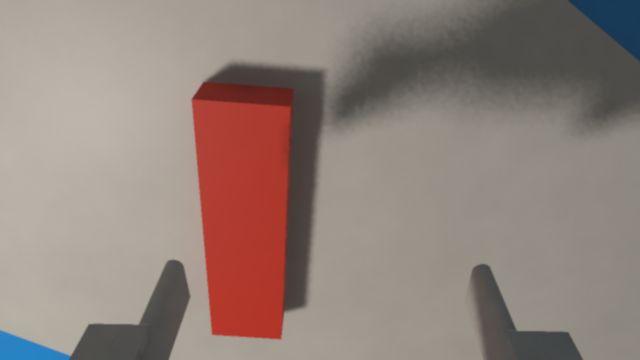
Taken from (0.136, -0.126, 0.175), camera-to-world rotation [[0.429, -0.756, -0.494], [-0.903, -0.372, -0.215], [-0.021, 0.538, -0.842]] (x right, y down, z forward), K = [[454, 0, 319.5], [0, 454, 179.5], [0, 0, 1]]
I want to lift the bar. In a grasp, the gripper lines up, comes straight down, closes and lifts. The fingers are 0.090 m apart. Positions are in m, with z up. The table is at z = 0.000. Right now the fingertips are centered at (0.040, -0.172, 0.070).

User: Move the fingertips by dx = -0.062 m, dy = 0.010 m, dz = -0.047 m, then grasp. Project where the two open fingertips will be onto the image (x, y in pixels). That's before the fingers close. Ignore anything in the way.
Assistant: (155, 285) and (345, 288)

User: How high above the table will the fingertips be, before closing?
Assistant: 0.022 m

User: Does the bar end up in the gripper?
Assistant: No.

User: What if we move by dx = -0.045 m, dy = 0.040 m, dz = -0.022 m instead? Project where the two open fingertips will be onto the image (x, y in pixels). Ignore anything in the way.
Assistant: (72, 280) and (300, 284)

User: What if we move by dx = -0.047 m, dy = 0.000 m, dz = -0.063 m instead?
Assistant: (194, 248) and (378, 251)

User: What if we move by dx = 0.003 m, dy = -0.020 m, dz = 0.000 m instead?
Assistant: (247, 293) and (523, 297)
